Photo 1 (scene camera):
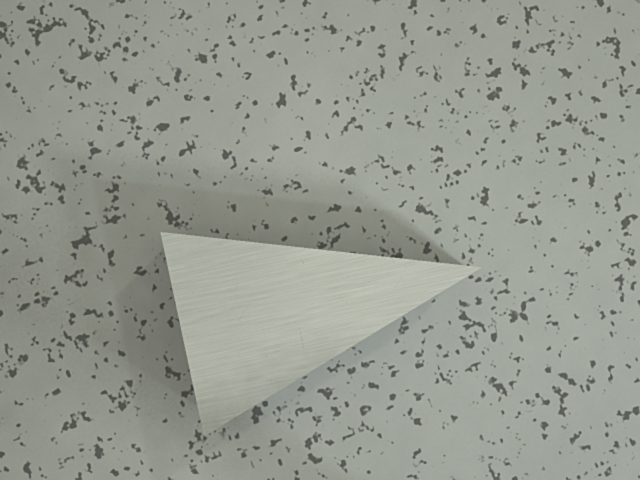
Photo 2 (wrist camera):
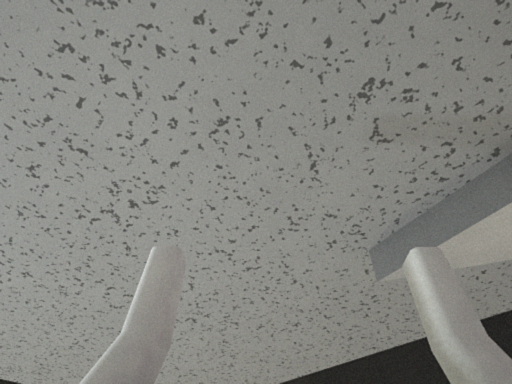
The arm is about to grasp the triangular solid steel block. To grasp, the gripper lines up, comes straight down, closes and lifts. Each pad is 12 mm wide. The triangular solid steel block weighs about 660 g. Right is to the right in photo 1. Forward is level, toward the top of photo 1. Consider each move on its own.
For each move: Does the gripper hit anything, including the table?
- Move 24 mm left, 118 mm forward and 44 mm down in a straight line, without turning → No.
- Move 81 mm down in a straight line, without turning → Yes.
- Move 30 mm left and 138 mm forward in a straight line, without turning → No.
